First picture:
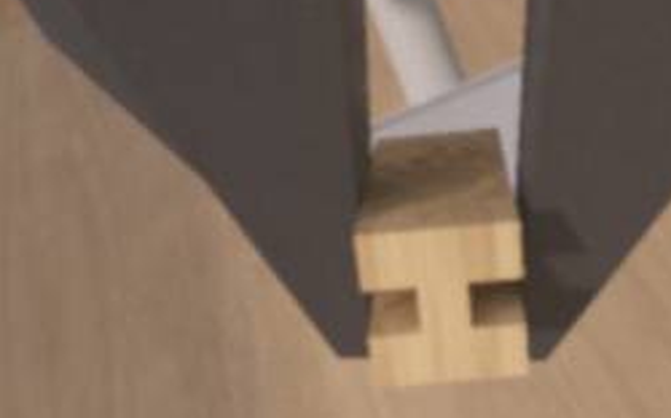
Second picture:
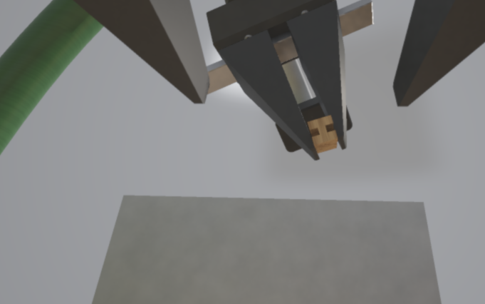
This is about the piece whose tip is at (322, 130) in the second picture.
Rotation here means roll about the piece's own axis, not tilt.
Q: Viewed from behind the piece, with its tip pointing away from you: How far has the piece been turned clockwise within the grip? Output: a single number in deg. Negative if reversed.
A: -6

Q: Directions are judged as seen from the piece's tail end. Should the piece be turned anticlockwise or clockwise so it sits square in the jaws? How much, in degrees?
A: 6° clockwise

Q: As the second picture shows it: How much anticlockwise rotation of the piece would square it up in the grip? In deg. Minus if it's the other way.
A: +6
